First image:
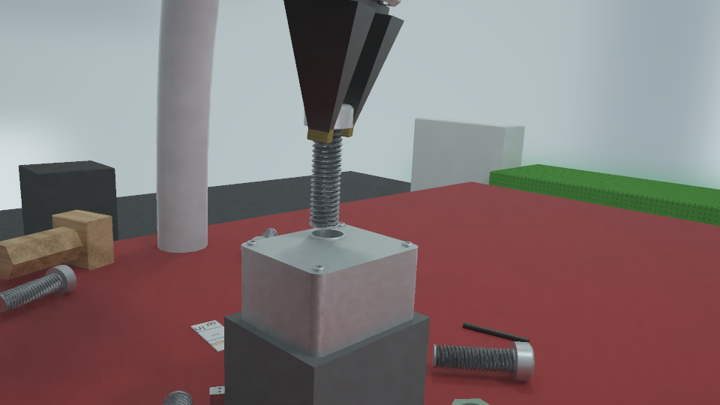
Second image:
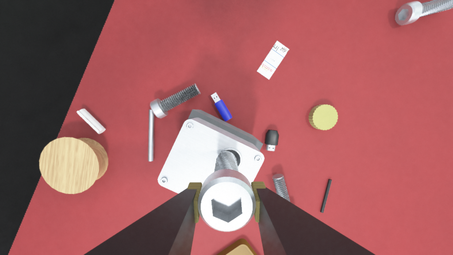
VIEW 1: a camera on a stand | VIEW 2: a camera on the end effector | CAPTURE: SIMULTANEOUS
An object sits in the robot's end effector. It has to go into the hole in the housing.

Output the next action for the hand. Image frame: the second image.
Shift the object 3 mm right and 1 mm away from the camera. Then push it straight in.

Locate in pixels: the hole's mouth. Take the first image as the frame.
(327, 233)

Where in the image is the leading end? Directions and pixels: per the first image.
(324, 225)

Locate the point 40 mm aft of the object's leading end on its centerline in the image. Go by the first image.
(327, 150)

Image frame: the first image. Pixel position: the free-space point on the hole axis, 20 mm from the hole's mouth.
(328, 196)

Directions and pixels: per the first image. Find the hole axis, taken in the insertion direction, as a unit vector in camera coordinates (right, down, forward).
[-0.04, 0.98, 0.21]

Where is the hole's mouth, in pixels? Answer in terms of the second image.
(230, 160)

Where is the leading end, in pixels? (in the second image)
(226, 160)

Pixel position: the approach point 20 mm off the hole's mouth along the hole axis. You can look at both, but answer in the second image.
(231, 168)

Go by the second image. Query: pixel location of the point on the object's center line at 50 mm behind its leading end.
(226, 191)

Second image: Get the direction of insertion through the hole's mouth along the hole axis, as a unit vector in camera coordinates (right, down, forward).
[-0.02, -0.09, 1.00]

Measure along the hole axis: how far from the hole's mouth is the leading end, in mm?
5 mm

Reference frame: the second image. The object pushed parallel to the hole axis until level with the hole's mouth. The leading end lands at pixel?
(226, 158)

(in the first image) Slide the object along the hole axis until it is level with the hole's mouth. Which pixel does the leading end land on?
(323, 234)

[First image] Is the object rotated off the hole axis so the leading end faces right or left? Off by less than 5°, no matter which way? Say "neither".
neither

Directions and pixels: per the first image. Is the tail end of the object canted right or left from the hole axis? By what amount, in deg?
right, 1°
